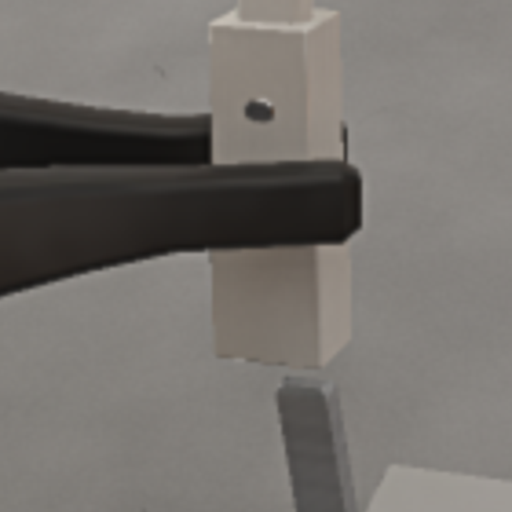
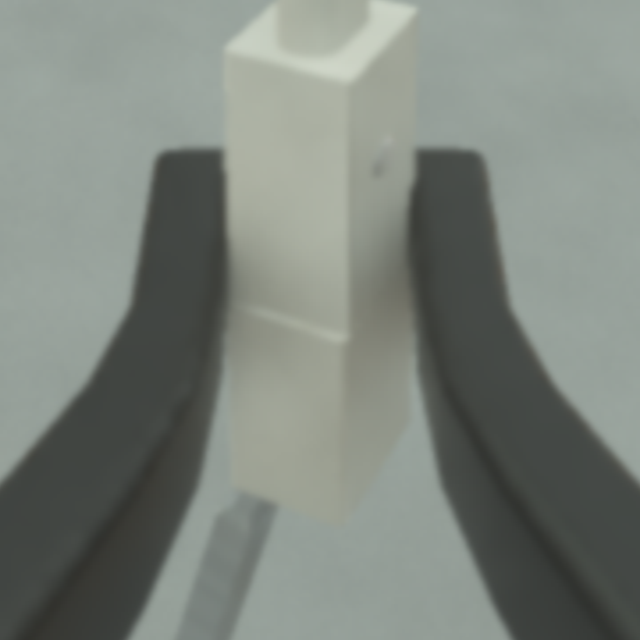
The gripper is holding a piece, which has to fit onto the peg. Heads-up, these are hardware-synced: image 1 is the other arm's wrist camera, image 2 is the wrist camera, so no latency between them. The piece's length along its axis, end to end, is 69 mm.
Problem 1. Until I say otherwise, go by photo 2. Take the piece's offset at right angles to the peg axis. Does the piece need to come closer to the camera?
No.

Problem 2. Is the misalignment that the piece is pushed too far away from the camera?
No

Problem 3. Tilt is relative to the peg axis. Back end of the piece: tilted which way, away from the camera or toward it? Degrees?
Away from the camera, 4°

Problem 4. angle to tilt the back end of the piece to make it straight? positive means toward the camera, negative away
+4°

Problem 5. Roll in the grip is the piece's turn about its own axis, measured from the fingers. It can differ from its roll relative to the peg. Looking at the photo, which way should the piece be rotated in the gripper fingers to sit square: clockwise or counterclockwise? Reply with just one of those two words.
counterclockwise

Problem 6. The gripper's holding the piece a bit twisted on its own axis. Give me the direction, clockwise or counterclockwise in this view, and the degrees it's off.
Clockwise, 27°

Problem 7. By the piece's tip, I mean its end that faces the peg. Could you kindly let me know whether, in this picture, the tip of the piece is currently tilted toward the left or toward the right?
The tip is tilted toward the right.

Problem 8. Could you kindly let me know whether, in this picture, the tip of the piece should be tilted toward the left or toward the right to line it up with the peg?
The tip should be tilted toward the left.

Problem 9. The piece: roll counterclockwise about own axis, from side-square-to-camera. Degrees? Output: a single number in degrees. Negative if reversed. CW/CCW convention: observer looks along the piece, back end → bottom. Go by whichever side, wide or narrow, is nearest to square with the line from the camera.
-26

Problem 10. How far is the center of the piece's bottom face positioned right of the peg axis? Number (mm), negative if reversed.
3.8
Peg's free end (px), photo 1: [305, 382]
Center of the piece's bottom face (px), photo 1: [283, 348]
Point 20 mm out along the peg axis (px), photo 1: [277, 221]
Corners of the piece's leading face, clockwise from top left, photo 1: [211, 357], [247, 326], [353, 339], [320, 372]
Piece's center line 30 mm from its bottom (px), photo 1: [276, 62]
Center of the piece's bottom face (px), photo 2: [322, 453]
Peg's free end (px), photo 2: [254, 491]
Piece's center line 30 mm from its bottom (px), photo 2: [323, 89]
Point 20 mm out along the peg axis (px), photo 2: [320, 301]
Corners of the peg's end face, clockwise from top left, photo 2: [260, 466], [276, 476], [248, 517], [231, 505]
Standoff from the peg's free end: 7.2 mm
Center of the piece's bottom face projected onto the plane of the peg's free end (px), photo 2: [299, 517]
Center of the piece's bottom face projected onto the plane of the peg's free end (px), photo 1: [293, 405]

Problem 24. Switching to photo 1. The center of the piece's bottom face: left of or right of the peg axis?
Left

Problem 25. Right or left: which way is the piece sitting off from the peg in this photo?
left
